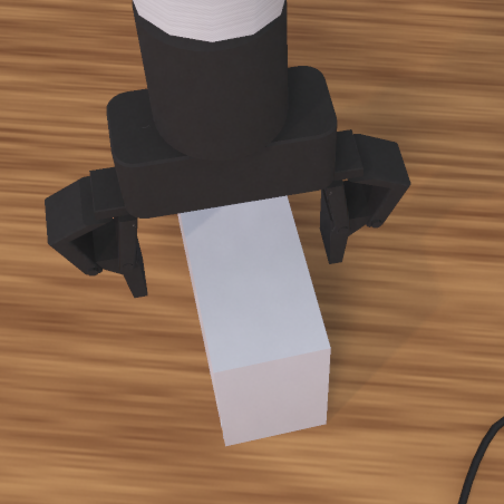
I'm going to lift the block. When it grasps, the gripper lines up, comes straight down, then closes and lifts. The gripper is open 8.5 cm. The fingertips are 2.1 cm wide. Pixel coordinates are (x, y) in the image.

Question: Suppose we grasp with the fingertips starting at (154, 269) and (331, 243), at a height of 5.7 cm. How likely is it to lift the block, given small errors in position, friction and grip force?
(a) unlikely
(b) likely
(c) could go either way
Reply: b
